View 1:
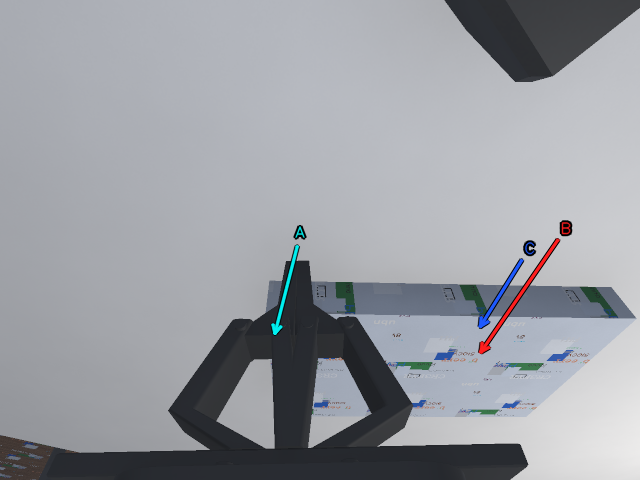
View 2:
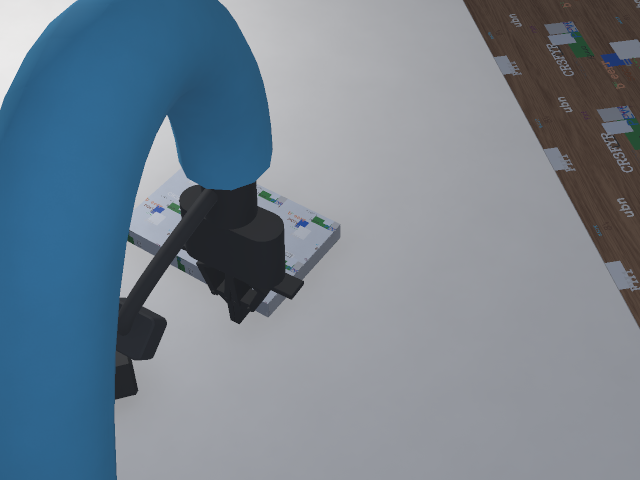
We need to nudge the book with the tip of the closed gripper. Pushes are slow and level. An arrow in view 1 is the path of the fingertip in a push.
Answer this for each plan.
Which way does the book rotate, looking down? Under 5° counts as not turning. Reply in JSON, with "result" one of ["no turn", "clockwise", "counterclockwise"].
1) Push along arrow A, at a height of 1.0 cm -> {"result": "counterclockwise"}
